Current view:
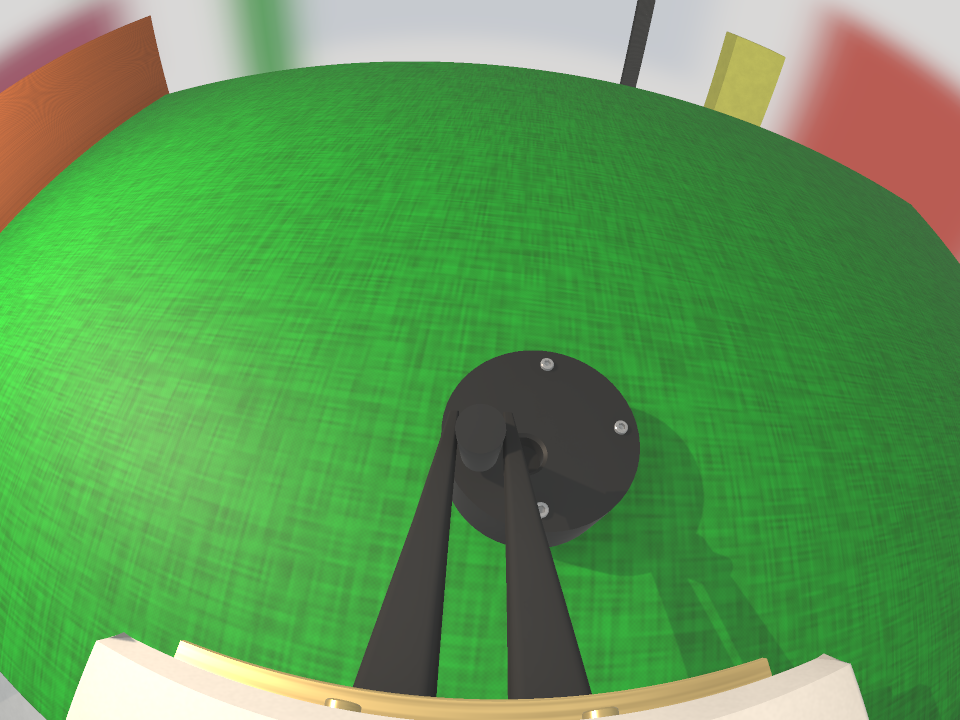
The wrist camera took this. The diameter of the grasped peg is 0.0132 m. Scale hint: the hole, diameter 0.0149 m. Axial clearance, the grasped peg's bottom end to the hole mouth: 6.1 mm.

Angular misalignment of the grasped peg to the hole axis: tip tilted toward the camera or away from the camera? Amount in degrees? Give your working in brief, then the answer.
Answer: If it were straight, the grasped peg would be seen about 24° from end-on
It's seen about 9° from end-on
Its back end leans 24 - 9 = 15° toward the camera, so its tip points away from the camera
=> away, 15 degrees
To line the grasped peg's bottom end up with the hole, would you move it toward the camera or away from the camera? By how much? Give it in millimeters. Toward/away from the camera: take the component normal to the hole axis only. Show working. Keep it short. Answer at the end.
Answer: Tip at x=479, y=453, hole at x=524, y=453
Gap along the axis ≈ 6.1 mm
Pushed straight in, it lands at x=478, y=459
Its miss has a component of 17.1 px toward the camera
Scale that way ≈ 2.48 px/mm
Offset = 17.1 / 2.48 = 6.9 mm
=> away, 6.9 mm
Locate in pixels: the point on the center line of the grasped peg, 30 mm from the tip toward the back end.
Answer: x=480, y=435
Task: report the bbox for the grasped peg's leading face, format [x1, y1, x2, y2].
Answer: [460, 434, 498, 471]
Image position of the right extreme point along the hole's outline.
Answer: x=543, y=458
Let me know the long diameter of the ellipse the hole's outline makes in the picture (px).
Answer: 40 px
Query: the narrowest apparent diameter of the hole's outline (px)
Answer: 36 px
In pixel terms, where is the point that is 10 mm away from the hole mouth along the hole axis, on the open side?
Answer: x=528, y=442
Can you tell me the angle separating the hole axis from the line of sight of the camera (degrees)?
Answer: 25 degrees
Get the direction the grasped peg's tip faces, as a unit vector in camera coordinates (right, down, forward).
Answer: [-0.01, 0.38, 0.93]
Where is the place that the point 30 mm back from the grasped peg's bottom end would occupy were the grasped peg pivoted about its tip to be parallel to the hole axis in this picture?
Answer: x=485, y=411
